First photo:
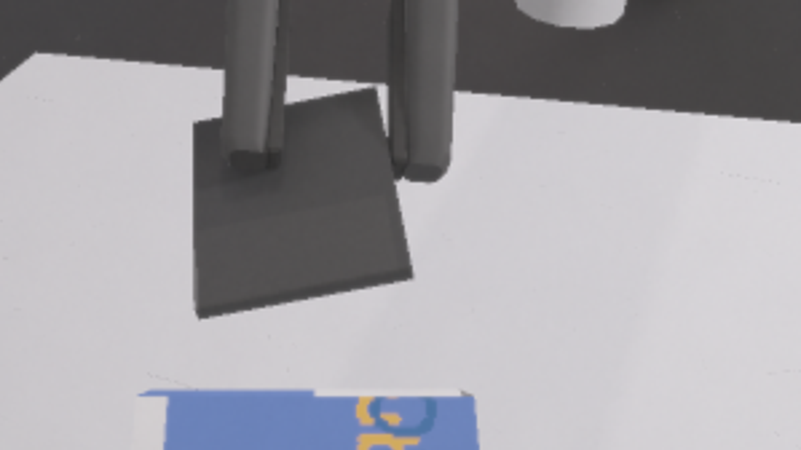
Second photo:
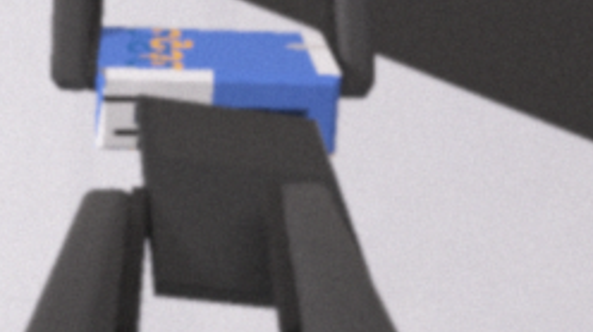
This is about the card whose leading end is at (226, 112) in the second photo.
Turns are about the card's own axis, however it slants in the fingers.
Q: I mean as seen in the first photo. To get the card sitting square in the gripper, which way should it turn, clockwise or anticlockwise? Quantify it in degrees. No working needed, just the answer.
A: Clockwise, 16°
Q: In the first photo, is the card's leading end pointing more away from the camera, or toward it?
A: Toward
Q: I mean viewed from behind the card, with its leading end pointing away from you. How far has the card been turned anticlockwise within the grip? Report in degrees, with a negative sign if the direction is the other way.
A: -16
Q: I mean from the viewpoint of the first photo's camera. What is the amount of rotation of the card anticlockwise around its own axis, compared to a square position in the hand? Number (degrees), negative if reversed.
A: 16
